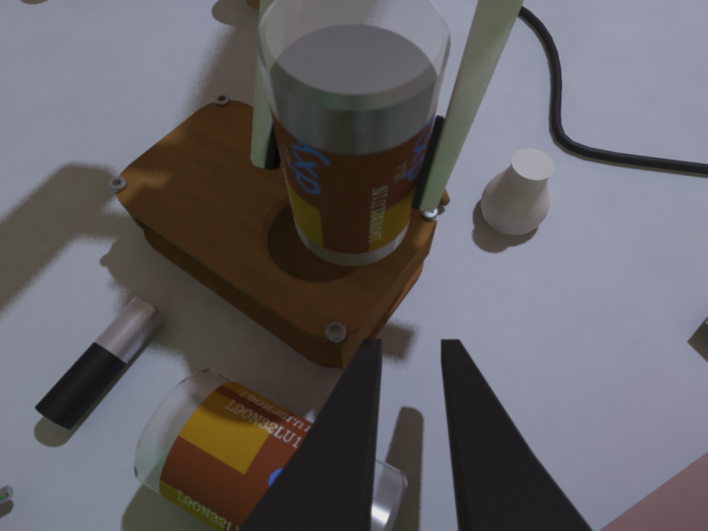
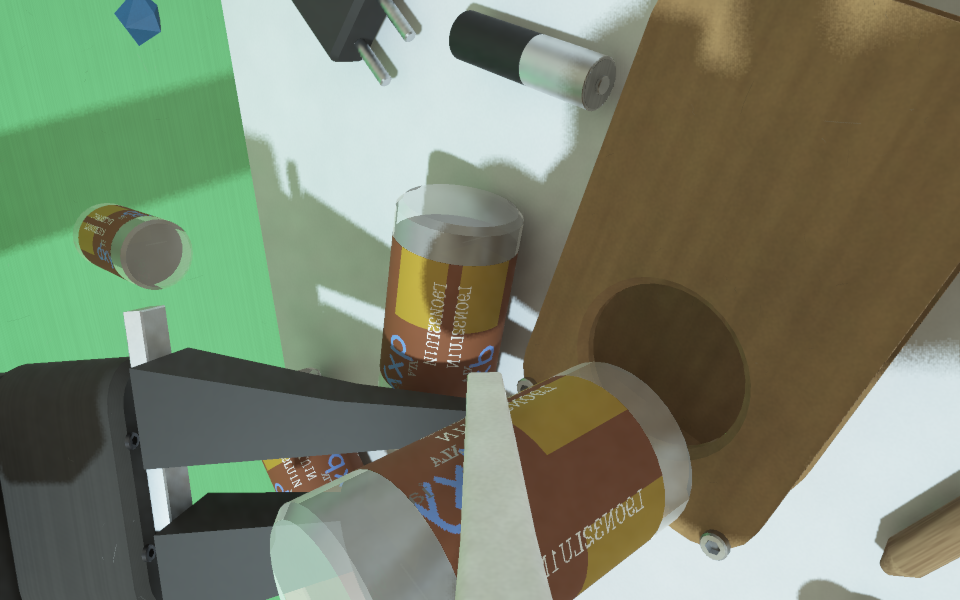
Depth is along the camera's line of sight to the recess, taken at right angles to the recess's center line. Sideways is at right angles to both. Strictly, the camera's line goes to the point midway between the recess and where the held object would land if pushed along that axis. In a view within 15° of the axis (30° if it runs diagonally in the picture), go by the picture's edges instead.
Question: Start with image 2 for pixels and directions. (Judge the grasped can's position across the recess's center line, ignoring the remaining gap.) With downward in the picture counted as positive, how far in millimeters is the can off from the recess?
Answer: +9 mm

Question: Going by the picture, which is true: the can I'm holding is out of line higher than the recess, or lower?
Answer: lower

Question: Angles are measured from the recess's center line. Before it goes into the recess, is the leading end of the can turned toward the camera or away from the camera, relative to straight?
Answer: toward

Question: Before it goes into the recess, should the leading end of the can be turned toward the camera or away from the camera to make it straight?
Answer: away

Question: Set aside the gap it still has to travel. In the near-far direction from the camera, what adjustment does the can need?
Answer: Move it nearer the camera.

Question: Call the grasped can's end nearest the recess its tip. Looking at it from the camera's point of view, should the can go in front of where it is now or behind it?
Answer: front

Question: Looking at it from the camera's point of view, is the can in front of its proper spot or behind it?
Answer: behind
